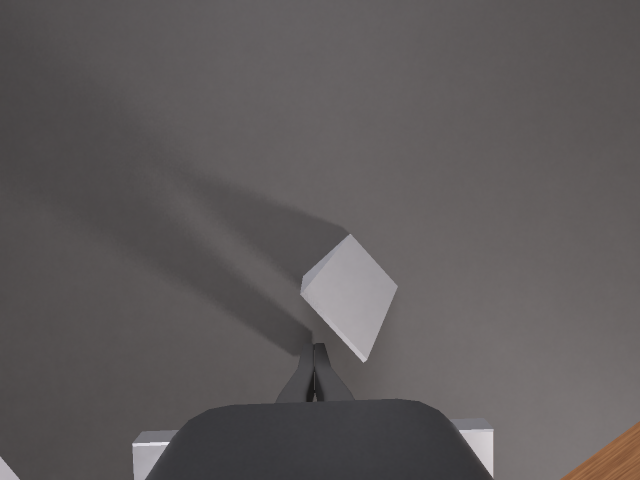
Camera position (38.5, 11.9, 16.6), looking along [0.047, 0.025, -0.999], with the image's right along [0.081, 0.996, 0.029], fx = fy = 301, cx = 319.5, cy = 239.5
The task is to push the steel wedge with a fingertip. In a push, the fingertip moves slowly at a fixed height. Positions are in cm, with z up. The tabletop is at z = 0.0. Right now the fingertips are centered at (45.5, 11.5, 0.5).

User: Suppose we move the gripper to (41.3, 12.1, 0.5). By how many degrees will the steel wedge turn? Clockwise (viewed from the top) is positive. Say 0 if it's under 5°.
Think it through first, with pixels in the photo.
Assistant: The push goes from (314, 355) to (318, 277).
In the photo, it goes mostly up.
The center of mass is at (346, 293). Projected to the push's height, it's at (344, 288).
The push's line passes left of the center of mass.
Pushing up, left of the center of mass, turns it clockwise.
Answer: 23

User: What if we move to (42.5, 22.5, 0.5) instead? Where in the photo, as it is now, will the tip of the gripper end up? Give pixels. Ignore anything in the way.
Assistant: (509, 284)

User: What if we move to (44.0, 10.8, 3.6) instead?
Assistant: (296, 354)
